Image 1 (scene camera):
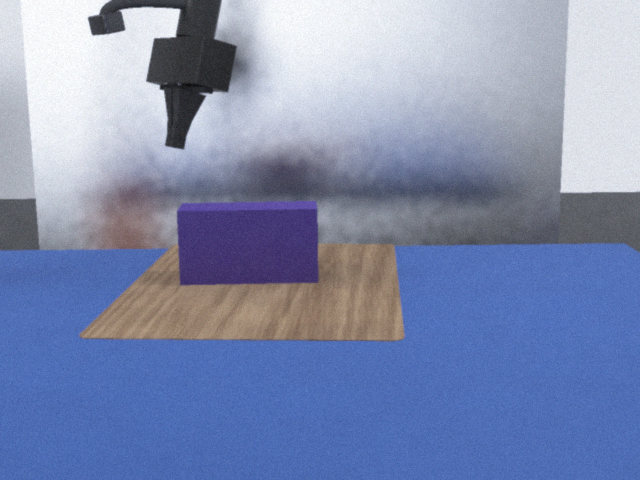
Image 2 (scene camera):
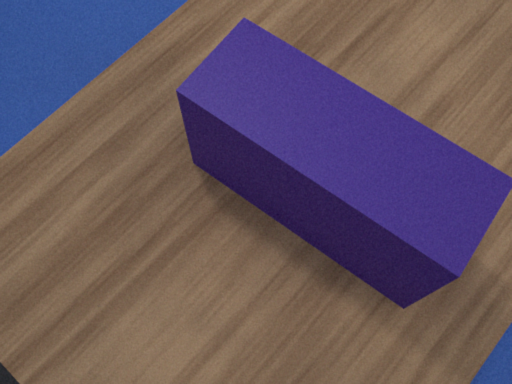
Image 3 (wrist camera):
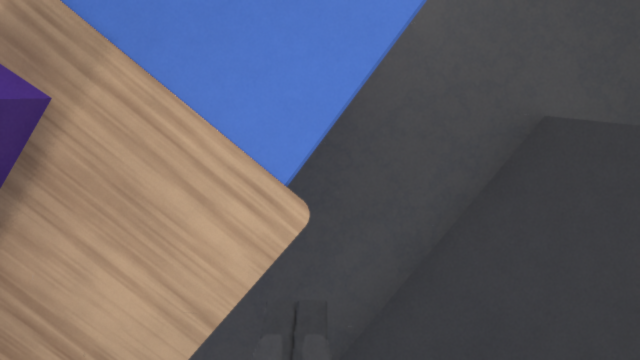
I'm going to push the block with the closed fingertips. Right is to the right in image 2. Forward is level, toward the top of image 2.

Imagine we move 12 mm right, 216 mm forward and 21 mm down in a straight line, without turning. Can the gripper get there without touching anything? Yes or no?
Yes
